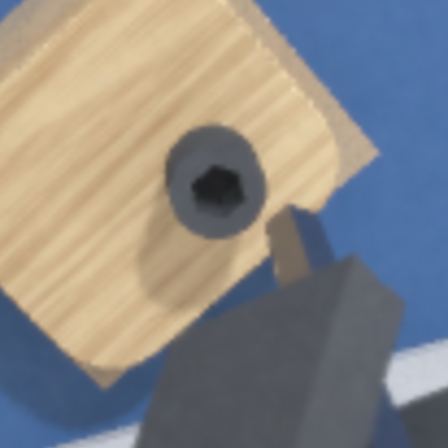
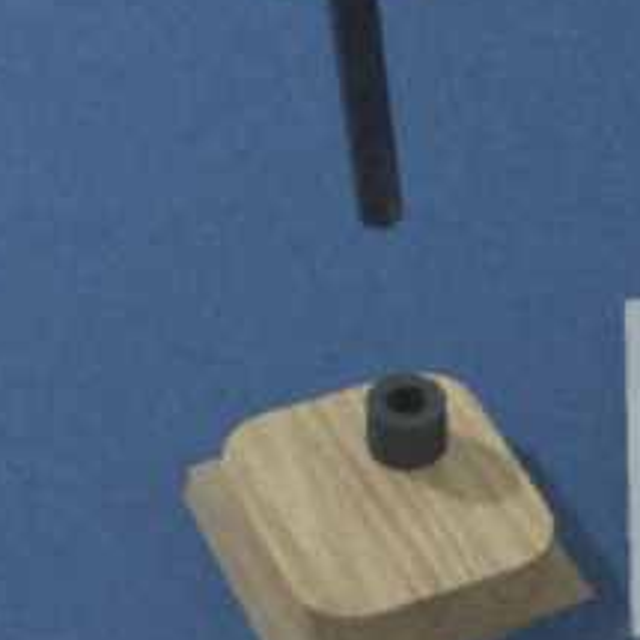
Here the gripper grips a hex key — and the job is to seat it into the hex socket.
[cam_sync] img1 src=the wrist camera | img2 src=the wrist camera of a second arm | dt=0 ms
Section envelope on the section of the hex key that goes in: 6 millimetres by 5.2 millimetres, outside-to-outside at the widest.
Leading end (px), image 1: [293, 232]
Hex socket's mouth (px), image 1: [218, 192]
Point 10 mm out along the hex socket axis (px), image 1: [227, 220]
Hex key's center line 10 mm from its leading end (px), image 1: [302, 261]
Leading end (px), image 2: [381, 218]
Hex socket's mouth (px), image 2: [406, 400]
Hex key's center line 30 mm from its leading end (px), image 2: [355, 24]
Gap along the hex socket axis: 2.7 cm
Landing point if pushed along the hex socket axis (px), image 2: [386, 372]
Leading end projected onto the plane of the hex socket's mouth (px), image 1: [259, 153]
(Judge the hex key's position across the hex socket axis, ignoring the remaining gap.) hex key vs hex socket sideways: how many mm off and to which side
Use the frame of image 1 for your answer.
6 mm, right
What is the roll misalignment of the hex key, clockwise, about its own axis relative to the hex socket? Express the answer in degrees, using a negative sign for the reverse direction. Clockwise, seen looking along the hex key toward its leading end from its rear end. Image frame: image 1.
0
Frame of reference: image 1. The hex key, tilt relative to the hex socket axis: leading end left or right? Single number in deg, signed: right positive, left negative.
2
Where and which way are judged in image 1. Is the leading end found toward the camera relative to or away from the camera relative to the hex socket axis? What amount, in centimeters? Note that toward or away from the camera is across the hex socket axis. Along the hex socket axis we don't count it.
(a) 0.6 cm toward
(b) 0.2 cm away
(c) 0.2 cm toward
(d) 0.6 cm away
c
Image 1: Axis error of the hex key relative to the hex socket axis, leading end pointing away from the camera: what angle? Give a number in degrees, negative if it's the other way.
4
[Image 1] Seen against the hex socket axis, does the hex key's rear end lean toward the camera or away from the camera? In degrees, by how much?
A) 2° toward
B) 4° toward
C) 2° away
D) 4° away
B
